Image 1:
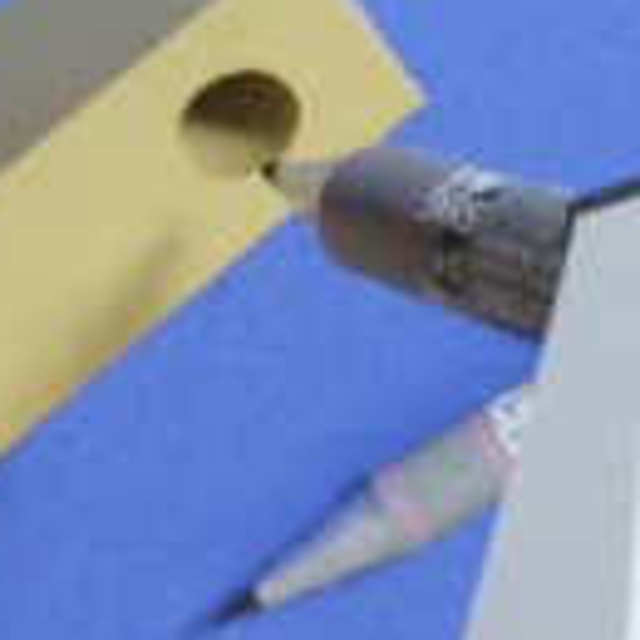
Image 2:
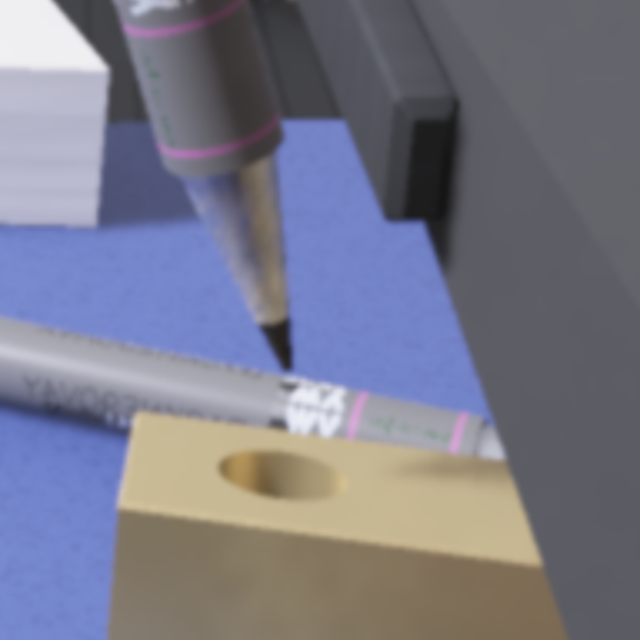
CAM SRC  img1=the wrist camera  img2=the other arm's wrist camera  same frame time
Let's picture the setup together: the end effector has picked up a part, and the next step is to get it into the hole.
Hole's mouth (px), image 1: (239,125)
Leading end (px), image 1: (265,169)
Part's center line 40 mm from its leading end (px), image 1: (471,240)
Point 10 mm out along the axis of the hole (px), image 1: (265,173)
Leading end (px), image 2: (288,369)
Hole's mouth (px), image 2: (282,475)
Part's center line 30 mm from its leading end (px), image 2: (206,87)
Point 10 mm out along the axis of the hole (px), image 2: (291,377)
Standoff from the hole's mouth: 11.2 mm
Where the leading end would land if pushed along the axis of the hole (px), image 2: (277,478)
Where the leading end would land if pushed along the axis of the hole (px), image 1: (236,115)

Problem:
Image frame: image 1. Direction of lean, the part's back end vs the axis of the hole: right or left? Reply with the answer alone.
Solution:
Right

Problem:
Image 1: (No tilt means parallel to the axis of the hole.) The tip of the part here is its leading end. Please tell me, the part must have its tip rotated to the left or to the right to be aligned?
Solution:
To the right.

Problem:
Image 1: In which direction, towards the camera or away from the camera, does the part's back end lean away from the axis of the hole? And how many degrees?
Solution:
Towards, 14°

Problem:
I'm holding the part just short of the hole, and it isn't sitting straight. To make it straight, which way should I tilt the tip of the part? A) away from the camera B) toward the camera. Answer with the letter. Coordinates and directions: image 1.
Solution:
B

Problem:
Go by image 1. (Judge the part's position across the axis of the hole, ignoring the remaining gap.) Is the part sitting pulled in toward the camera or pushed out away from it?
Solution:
Pulled in toward the camera, 1.2 mm.

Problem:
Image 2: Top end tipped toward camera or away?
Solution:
toward

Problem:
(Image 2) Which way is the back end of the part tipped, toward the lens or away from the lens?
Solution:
Toward the lens

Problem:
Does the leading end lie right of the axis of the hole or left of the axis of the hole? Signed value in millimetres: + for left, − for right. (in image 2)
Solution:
0.4
